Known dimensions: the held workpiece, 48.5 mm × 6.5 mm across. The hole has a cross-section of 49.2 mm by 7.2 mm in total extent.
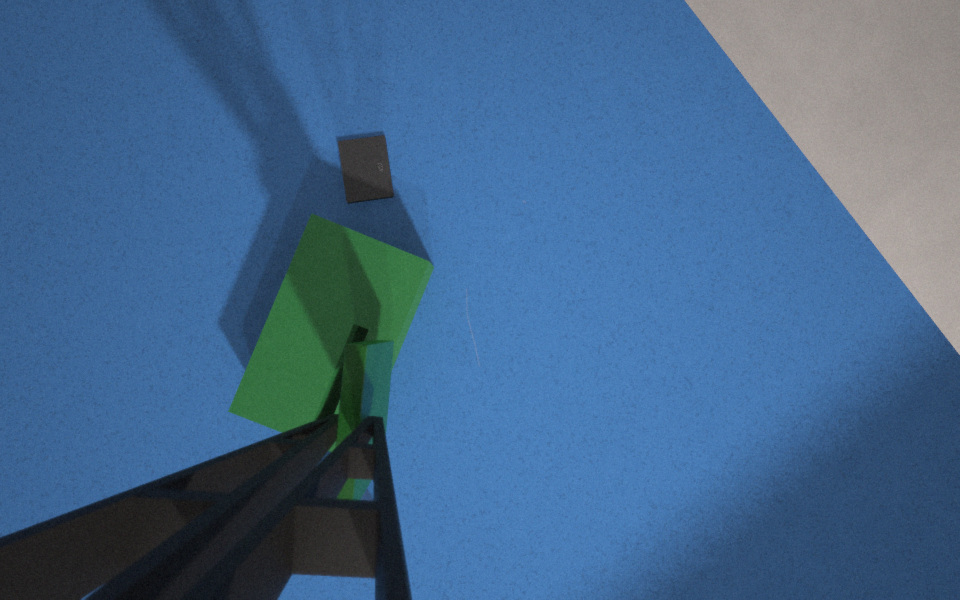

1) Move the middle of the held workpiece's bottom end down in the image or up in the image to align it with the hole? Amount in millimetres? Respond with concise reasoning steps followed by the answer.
Leading end at (381, 399), hole at (339, 378)
Gap along the axis ≈ 11.7 mm
Pushed straight in, it lands at (386, 392)
Its miss has a component of 14.7 px down in the image
Scale that way ≈ 2.26 px/mm
Offset = 14.7 / 2.26 = 6.5 mm
Answer: 6.5 mm up
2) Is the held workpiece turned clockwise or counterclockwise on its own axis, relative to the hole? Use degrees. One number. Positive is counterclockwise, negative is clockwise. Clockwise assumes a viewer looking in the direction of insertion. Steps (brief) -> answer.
Across its leading end, its midline runs from (373, 398) to (389, 399)
Matched to the hole, that would run from (373, 396) to (388, 401)
So it's rolled about 18° counterclockwise
Answer: 18
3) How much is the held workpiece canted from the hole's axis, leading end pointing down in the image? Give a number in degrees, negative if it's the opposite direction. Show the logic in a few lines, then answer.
Leading end at (381, 399)
30 mm back along its center line: (363, 414)
If it were straight, that would be at (361, 420)
The difference has a component of 5.5 px up in the image
At about 2.98 px/mm, that's 5.5 / 2.98 = 1.8 mm
Its rear end leans asin(1.8 / 30) = 3° that way, so its leading end points down in the image
Answer: 3
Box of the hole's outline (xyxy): [310, 323, 368, 433]
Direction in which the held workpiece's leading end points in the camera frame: [-0.05, 0.08, 1.00]
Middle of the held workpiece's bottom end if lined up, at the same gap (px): (330, 383)
